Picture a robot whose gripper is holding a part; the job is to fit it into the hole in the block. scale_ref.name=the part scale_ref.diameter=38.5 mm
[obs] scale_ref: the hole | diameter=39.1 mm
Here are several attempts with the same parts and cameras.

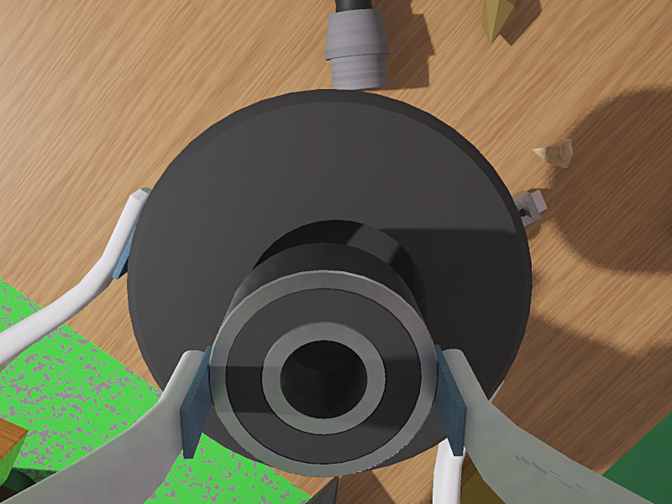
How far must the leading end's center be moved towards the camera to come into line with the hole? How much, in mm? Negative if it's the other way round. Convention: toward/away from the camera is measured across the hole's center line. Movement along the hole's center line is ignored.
2

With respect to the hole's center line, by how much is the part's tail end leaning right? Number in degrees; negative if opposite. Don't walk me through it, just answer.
-0.1

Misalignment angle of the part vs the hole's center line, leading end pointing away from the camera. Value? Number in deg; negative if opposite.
-1.5
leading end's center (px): [323, 337]
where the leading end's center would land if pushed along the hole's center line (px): [323, 317]

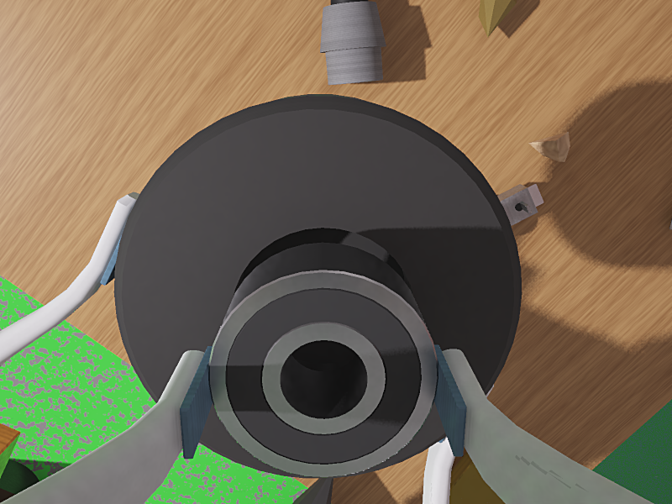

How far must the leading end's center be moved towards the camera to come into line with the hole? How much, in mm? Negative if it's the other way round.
0

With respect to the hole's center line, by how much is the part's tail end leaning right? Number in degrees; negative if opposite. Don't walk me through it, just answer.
0.0

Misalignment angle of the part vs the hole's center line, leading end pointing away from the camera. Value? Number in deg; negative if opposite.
0.0
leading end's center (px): [323, 337]
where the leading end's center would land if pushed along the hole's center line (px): [323, 317]
